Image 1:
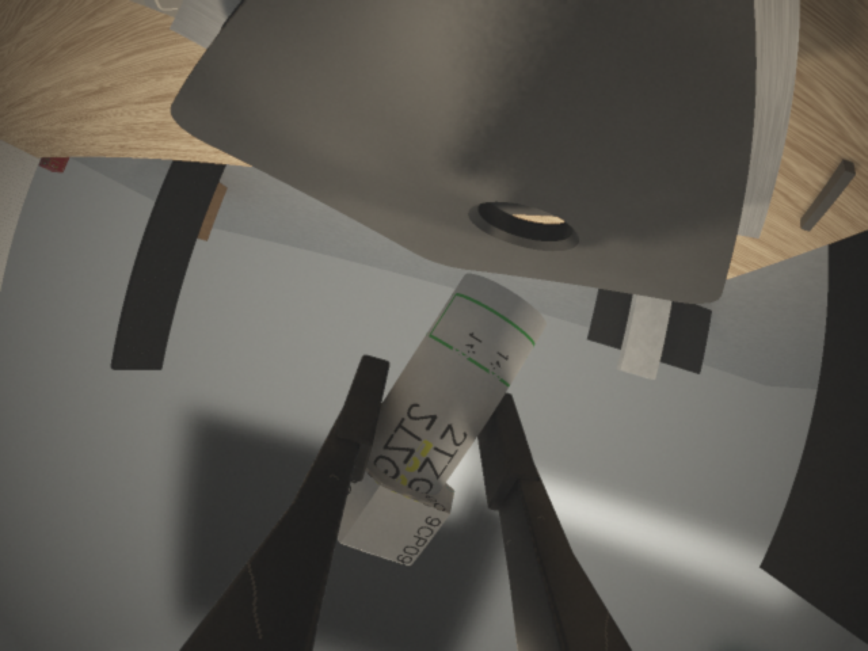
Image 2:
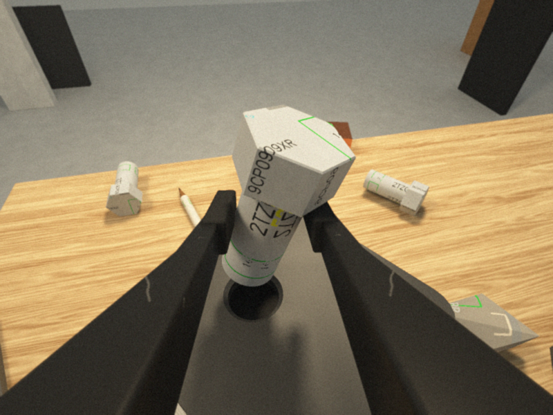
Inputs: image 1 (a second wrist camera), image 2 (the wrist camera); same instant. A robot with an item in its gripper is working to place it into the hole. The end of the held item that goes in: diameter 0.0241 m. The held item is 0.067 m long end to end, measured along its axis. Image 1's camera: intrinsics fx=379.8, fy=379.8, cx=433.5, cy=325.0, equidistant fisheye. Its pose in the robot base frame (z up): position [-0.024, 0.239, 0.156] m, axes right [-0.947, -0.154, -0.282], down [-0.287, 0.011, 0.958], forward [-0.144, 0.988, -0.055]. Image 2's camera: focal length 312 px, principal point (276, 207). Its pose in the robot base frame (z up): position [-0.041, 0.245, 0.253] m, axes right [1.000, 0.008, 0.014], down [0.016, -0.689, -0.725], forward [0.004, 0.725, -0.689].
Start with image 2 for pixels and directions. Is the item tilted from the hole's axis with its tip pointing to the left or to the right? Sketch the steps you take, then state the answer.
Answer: Tip at (248, 262)
50 mm back along its center line: (283, 175)
If it were straight, that would be at (241, 172)
The difference has a component of 41.6 px to the right
At about 2.96 px/mm, that's 41.6 / 2.96 = 14.1 mm
Its rear end leans asin(14.1 / 50) = 16° that way, so its tip points to the left
Answer: left

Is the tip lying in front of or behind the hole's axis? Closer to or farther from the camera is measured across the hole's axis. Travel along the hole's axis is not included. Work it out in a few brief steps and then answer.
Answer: Image 2: tip at (248, 262), hole at (253, 293)
Image 1: tip at (504, 301), hole at (523, 228)
Let g be the gap along the axis, d the offset away from image 2's camera, and s the offset to the right in image 2
s ≈ -1.0 mm
In image 2 it looks 13.5 mm out along the axis: 0.52 g + 0.86 d + 0.01 s = 13.5
In image 1 it looks 18.6 mm out along the axis: 0.93 g + 0.35 d - 0.06 s = 18.6
Solving: g = 18.2 mm, d = 4.7 mm
Answer: behind

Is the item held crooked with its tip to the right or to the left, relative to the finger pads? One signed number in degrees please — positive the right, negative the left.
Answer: -17
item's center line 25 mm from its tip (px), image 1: (451, 386)
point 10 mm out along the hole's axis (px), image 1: (513, 266)
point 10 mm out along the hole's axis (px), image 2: (252, 281)
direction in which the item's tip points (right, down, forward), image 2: [-0.29, 0.71, 0.64]
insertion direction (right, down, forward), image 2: [-0.01, 0.72, 0.69]
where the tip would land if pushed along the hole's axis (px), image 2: (250, 285)
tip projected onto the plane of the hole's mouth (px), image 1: (522, 235)

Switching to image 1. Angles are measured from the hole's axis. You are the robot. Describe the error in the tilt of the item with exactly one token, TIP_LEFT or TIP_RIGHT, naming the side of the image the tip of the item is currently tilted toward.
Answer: TIP_RIGHT
